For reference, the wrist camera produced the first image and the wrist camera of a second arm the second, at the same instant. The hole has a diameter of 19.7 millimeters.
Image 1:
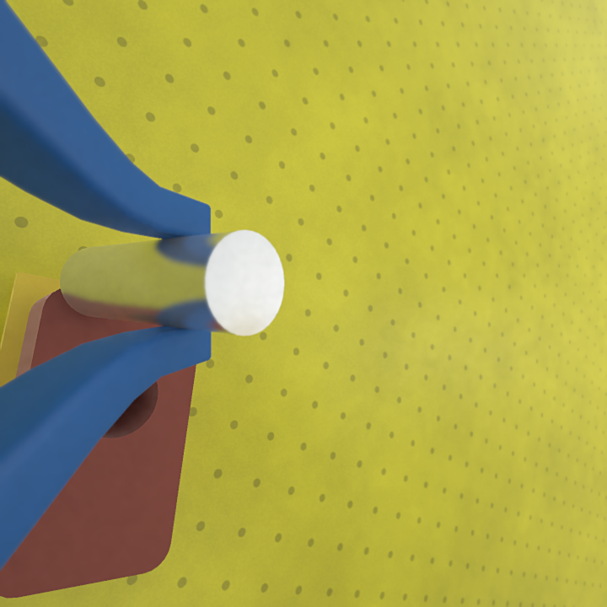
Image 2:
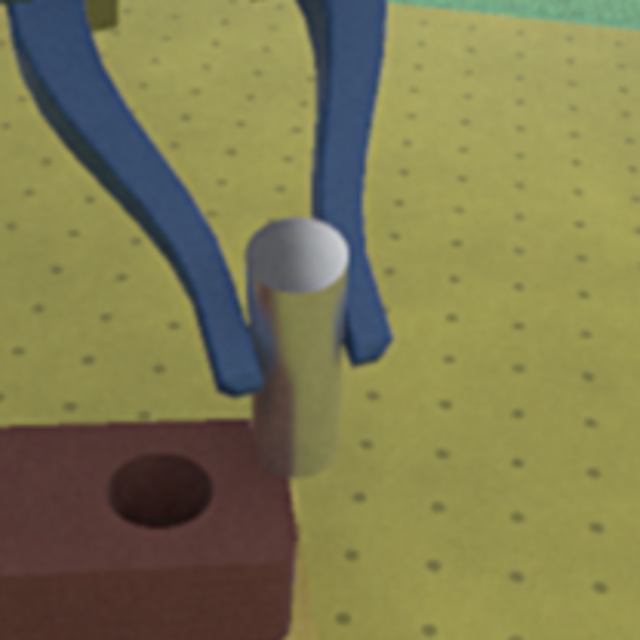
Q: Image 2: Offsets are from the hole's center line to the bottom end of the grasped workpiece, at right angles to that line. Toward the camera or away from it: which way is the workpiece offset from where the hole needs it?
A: Away
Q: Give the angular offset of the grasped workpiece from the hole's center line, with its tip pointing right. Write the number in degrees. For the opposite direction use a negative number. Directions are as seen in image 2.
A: +3
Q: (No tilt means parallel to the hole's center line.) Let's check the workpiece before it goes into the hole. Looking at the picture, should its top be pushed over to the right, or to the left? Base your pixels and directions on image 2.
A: Right
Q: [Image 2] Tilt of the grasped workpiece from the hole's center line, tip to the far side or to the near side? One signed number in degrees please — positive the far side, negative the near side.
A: +12
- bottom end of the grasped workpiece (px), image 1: (97,282)
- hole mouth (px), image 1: (117,396)
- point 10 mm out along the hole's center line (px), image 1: (130,400)
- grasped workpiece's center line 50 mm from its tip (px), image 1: (239,283)
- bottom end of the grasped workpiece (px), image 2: (295,442)
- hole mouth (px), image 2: (159,490)
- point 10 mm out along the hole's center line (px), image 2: (158,450)
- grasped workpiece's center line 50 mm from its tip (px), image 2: (296,263)
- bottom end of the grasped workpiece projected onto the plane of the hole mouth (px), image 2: (294,450)
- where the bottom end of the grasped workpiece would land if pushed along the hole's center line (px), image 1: (95,283)
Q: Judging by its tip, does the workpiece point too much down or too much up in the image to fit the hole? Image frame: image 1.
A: up
